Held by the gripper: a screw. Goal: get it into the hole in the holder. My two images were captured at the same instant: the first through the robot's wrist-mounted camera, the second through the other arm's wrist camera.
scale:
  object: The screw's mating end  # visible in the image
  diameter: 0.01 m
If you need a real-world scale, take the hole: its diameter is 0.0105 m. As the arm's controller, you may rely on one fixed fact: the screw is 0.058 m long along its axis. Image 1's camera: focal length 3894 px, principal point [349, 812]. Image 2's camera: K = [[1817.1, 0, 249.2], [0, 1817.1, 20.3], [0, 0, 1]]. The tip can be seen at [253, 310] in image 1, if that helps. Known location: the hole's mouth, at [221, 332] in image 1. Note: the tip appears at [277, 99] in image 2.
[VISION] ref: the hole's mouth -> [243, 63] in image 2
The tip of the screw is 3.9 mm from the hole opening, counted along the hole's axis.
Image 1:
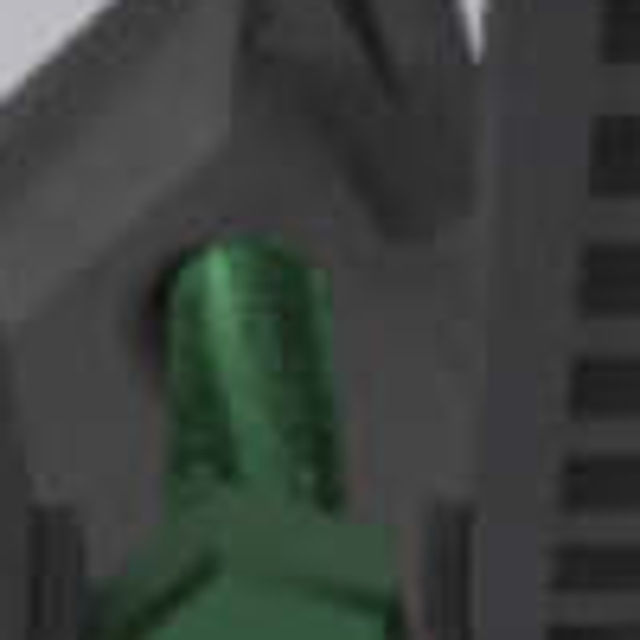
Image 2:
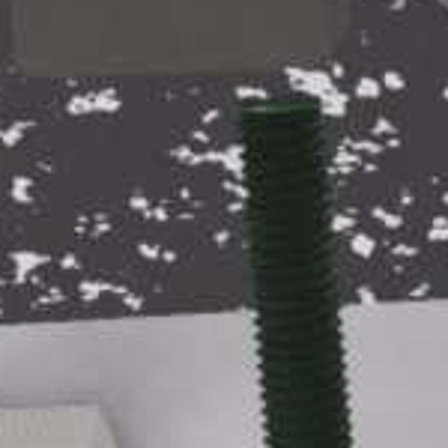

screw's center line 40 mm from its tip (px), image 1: [256, 573]
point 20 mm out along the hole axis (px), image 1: [207, 459]
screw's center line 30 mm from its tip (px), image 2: [302, 377]
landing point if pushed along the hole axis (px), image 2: [275, 63]
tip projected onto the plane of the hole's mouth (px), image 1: [256, 287]
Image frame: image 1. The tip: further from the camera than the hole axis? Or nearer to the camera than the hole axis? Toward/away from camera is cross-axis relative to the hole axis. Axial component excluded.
nearer
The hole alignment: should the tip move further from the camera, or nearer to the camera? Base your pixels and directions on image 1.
further
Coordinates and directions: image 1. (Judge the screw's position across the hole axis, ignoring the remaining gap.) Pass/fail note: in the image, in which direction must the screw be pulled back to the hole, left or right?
Left
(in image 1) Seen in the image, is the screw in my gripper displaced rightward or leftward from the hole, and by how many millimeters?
Rightward, 2 mm
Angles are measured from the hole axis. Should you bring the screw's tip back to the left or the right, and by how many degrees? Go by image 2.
The right, 3°
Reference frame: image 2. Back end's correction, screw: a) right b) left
b
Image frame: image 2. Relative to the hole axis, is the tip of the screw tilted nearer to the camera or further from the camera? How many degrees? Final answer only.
0°
